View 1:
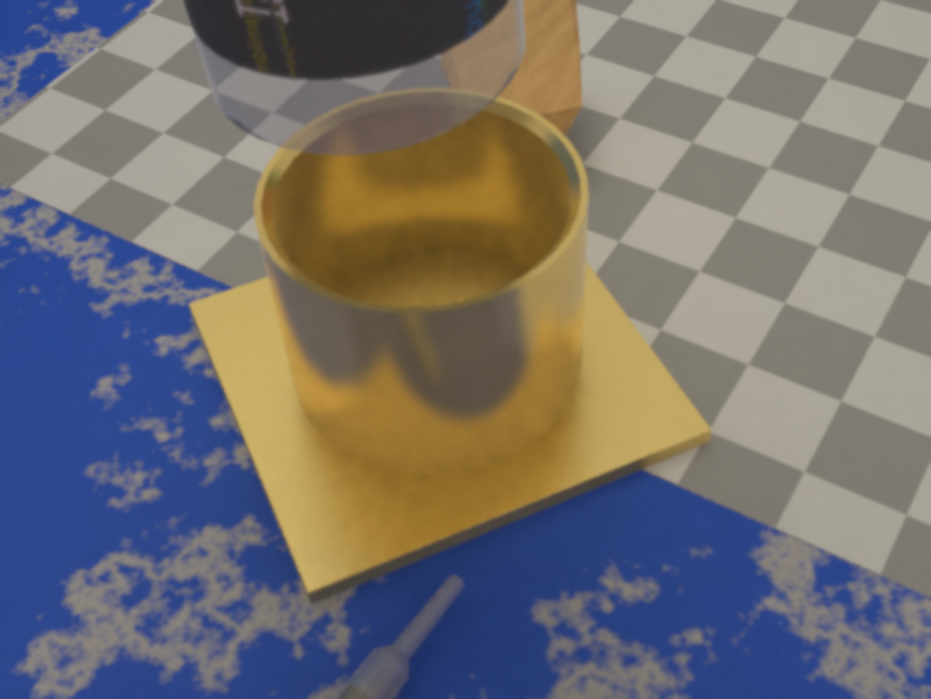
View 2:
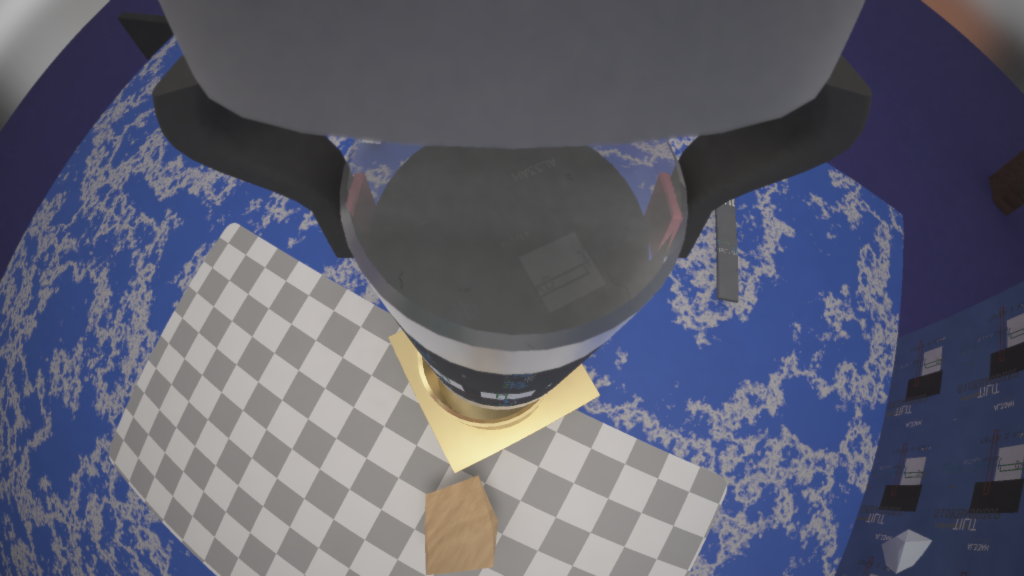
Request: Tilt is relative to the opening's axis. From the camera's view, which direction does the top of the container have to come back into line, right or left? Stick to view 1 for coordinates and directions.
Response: Right
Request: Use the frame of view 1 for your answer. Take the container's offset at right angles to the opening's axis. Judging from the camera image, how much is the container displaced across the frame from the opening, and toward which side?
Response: 7.8 mm toward the left
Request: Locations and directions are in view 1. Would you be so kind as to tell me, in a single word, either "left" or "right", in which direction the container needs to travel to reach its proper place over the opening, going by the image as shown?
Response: right
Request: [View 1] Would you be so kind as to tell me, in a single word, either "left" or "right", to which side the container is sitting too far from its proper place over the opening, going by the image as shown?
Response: left
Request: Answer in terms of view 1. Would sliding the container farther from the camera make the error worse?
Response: Yes
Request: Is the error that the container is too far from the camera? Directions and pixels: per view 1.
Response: Yes
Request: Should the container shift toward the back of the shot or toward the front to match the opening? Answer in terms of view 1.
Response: Toward the front
